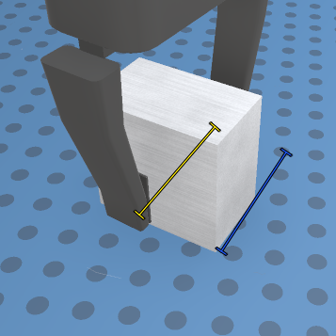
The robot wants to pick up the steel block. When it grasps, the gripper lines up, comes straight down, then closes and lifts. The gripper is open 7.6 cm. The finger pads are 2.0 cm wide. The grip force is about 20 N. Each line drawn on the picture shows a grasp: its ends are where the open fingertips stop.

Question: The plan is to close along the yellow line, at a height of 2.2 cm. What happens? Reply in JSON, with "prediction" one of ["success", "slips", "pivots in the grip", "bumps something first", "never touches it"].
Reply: {"prediction": "success"}
